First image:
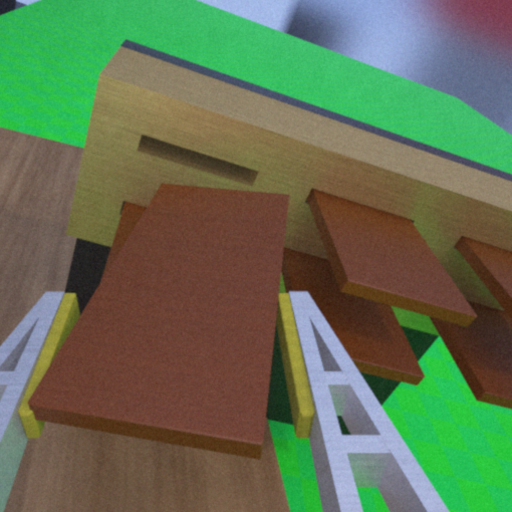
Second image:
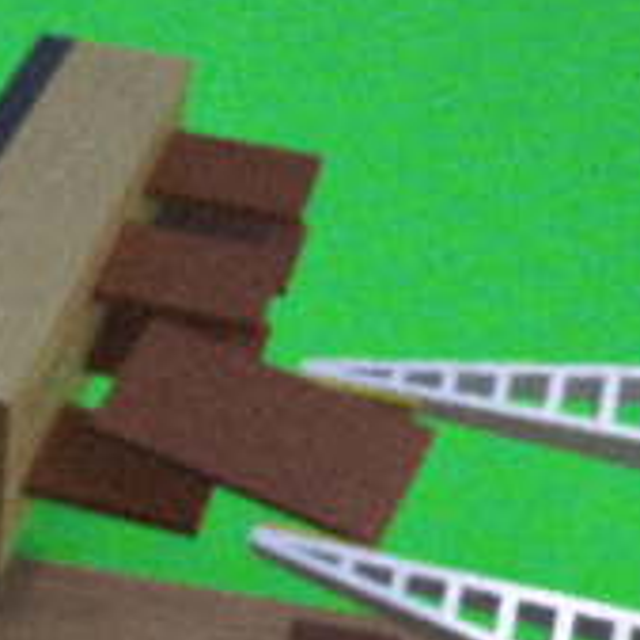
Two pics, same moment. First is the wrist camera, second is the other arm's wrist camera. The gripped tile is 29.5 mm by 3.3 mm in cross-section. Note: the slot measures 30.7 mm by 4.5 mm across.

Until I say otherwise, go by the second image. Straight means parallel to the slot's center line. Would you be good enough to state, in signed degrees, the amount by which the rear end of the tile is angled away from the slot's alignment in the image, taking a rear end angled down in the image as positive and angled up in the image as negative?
+9°

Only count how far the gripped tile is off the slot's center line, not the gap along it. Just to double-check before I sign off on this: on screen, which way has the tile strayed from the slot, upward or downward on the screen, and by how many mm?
Upward, 3.7 mm

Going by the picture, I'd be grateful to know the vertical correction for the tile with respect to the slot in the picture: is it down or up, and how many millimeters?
Down, 3.7 mm

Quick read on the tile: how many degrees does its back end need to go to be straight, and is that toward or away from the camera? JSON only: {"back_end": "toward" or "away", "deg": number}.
{"back_end": "away", "deg": 6}

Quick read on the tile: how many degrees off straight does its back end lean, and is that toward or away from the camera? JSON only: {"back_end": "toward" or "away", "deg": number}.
{"back_end": "toward", "deg": 6}

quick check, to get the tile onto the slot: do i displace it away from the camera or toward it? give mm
toward the camera, 5.4 mm

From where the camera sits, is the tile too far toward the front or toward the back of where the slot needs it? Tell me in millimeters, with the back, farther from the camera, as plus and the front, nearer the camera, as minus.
+5.4 mm
